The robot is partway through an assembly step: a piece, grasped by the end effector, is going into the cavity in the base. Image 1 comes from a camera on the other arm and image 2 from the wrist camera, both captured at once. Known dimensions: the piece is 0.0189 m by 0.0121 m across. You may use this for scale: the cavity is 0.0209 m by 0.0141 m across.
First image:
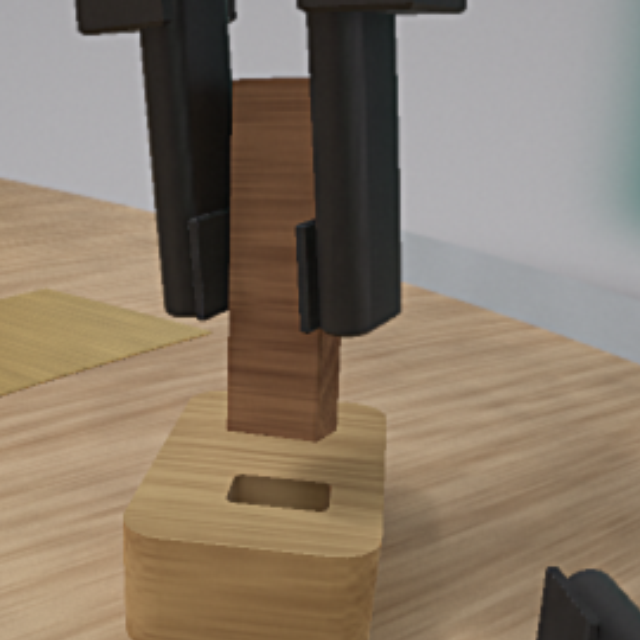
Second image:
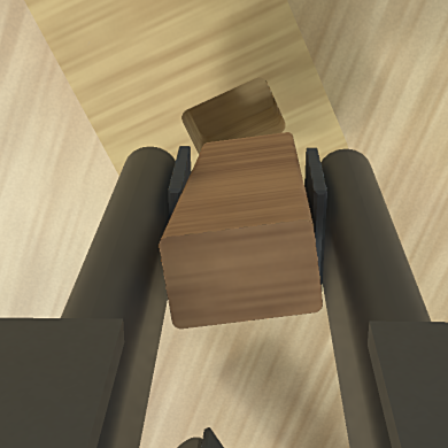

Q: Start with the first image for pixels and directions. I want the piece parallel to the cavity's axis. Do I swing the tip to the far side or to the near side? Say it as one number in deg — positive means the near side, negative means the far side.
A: -9

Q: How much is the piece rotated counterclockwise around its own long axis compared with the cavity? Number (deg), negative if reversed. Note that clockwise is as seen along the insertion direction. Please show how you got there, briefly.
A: Across its tip, its midline runs from x=237, y=424 to x=328, y=435
Matched to the cavity, that would run from x=233, y=427 to x=330, y=432
So it's rolled about 16° clockwise
Final answer: -16

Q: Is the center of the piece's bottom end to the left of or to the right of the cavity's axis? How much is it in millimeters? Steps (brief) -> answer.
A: Tip at x=282, y=429, cavity at x=279, y=492
Gap along the axis ≈ 16.2 mm
Pushed straight in, it lands at x=277, y=504
Its miss has a component of 1.7 px left
Scale that way ≈ 4.91 px/mm
Offset = 1.7 / 4.91 = 0.3 mm
Final answer: left, 0.3 mm

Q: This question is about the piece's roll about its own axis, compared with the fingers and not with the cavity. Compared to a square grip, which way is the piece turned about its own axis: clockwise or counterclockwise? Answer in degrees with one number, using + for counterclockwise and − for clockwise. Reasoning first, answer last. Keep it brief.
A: Across its tip, its midline runs from x=237, y=424 to x=328, y=435
Square in the fingers, that would run from x=241, y=423 to x=325, y=437
So it's rolled about 8° counterclockwise
Final answer: 8

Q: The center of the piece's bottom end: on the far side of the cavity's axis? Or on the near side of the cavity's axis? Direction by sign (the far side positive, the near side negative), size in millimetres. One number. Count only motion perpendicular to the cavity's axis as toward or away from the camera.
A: -5.7

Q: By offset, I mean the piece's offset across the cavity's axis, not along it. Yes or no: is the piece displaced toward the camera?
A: Yes

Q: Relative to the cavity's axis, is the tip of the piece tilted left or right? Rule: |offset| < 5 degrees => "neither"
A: neither

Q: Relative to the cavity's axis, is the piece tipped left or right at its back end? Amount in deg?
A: left, 2 degrees
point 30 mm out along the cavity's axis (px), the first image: x=288, y=353
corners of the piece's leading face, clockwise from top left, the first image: x=224, y=430, x=250, y=418, x=338, y=429, x=317, y=442
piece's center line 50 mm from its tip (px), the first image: x=289, y=169
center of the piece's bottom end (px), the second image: x=251, y=165
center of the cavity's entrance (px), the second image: x=234, y=121
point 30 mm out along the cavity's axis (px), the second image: x=244, y=162
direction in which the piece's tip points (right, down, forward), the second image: [0.01, -0.21, 0.98]
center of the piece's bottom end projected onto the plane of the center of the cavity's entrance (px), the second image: x=245, y=143

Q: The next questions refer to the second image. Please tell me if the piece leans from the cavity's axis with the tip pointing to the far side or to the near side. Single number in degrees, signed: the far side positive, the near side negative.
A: 8

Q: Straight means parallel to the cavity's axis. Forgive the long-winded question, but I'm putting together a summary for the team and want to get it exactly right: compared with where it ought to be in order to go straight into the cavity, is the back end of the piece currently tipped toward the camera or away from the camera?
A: Toward
